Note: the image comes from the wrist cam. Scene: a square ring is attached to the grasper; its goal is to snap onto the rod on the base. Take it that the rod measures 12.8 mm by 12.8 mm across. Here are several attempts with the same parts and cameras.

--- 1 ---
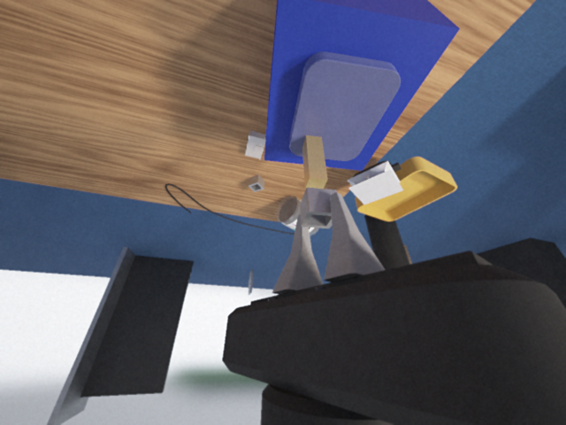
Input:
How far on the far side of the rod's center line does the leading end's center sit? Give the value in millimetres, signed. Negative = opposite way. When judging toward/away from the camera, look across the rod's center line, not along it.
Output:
0.0
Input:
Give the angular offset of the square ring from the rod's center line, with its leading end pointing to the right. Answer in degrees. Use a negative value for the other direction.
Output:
0
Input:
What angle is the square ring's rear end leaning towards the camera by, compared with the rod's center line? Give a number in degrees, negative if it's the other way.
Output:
0
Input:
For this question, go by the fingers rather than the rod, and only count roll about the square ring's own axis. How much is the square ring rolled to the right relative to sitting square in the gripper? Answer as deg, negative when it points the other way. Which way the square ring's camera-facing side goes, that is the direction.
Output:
-28
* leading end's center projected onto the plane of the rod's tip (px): [315, 184]

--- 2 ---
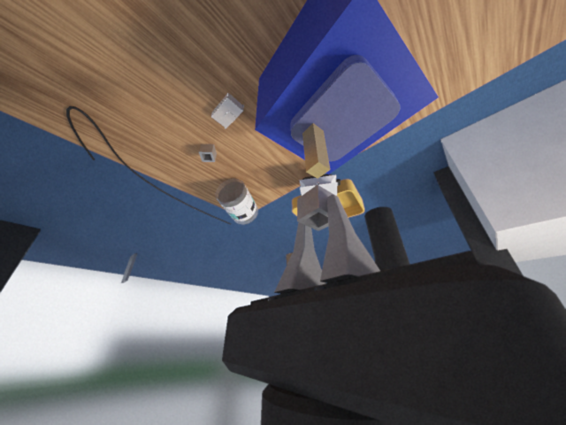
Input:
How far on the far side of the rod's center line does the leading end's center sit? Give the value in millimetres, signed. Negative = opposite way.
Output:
-2.6
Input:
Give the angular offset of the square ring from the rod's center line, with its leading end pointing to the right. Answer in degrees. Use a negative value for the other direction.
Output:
3
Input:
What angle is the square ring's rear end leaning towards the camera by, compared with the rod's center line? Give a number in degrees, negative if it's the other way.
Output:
4
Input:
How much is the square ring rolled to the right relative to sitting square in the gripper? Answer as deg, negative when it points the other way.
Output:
0
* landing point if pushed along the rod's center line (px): [313, 169]

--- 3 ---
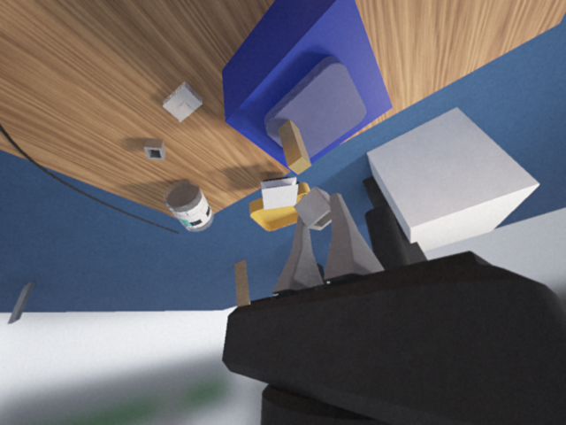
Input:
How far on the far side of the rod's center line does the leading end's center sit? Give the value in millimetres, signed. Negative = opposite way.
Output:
3.8
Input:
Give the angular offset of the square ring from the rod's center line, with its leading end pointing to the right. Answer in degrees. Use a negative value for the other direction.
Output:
-17
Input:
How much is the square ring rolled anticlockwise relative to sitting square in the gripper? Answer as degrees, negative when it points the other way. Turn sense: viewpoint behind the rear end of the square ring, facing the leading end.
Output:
-16
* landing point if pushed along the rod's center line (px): [301, 169]

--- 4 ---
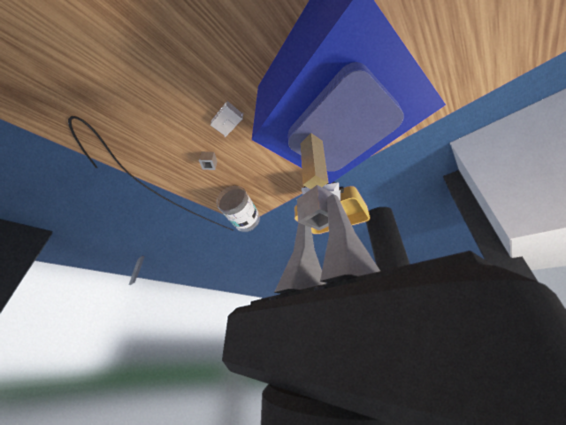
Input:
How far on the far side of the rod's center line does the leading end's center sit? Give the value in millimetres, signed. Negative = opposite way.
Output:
0.0
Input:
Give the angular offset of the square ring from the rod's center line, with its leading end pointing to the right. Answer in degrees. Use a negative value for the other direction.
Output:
0
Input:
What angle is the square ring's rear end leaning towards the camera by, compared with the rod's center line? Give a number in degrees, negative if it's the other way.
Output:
0
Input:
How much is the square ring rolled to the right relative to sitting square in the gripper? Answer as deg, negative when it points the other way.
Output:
0
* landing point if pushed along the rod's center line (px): [315, 183]
